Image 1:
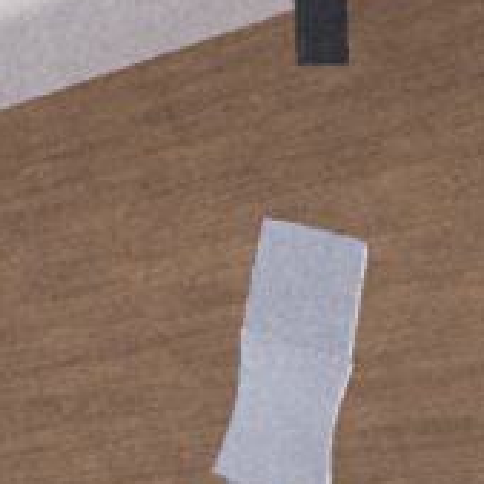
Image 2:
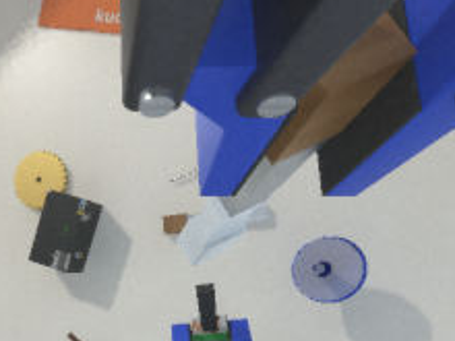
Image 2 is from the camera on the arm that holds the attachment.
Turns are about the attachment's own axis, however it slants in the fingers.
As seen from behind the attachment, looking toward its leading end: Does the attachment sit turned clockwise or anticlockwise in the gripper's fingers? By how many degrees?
Anticlockwise, 27°
